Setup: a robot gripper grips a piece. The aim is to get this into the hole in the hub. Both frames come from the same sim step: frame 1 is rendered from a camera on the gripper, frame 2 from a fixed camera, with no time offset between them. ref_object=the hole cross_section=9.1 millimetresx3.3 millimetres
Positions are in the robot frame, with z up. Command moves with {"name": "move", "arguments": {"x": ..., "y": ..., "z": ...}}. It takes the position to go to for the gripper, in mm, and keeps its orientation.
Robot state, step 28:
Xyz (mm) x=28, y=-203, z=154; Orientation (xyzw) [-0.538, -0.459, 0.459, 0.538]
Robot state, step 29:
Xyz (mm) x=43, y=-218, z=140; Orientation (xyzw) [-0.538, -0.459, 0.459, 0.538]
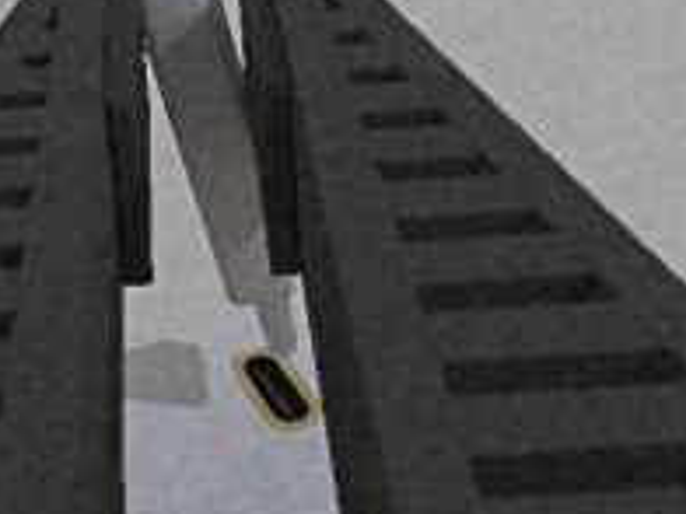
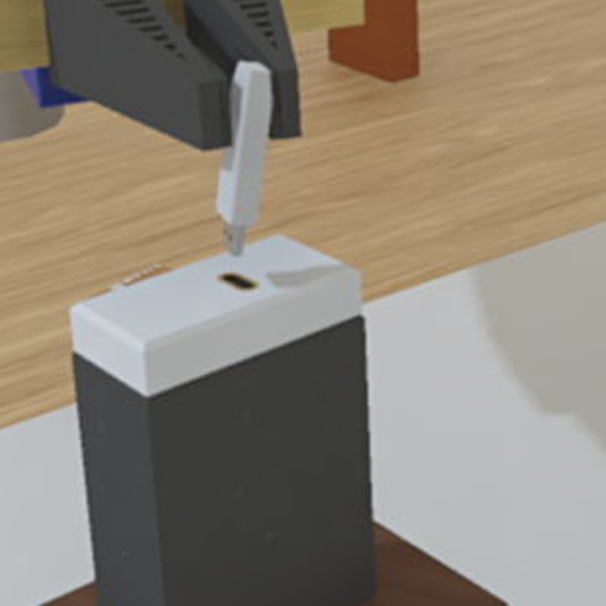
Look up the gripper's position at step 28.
x=28, y=-203, z=154

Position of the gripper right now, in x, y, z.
x=43, y=-218, z=140

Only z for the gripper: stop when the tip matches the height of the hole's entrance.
{"name": "move", "arguments": {"x": 43, "y": -218, "z": 133}}

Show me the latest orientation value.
[-0.538, -0.459, 0.459, 0.538]
